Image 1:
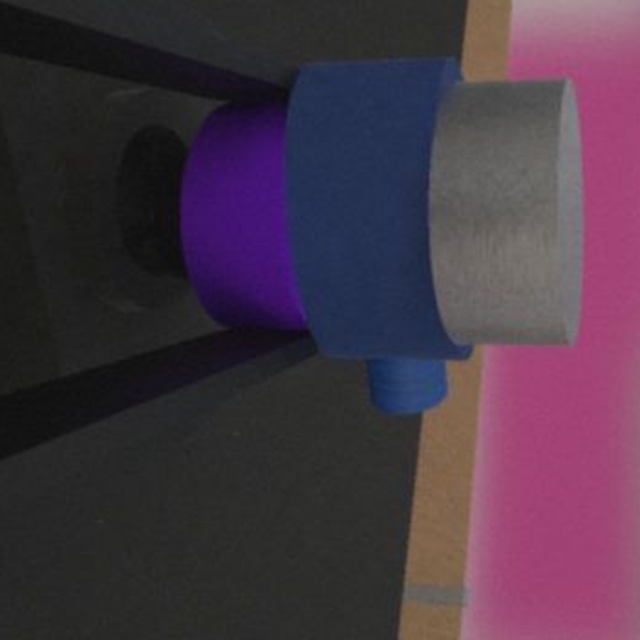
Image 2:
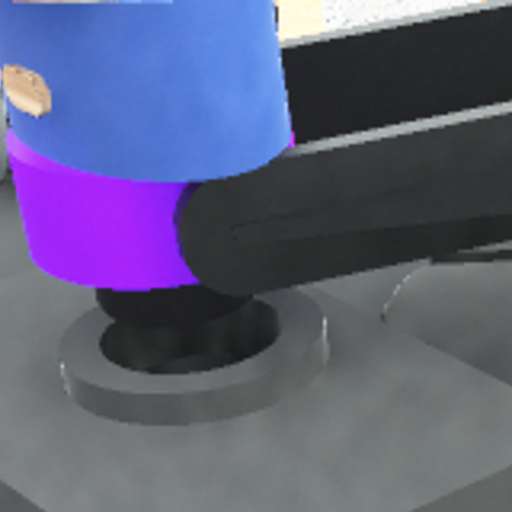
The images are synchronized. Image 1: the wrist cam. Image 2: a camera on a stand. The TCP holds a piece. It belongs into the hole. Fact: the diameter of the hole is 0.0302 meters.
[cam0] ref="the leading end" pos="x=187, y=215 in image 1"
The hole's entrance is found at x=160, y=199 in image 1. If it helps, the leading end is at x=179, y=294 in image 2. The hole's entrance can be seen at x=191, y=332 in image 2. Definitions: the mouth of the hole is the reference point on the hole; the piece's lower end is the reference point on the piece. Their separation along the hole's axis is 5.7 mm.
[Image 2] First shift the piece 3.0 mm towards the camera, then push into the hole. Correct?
Yes. It's already straight, so go ahead.
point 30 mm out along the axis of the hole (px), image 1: x=302, y=198
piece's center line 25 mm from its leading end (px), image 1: x=306, y=214
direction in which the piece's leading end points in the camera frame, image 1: [-0.98, 0.01, 0.20]
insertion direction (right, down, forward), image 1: [-0.98, 0.01, 0.20]
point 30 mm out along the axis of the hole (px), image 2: x=160, y=158
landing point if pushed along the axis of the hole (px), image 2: x=184, y=326
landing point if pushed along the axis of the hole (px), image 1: x=161, y=215
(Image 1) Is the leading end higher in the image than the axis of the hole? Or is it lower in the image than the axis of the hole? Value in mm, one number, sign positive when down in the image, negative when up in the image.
3.1
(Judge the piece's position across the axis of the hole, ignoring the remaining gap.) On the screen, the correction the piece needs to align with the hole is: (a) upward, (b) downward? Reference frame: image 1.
(a) upward
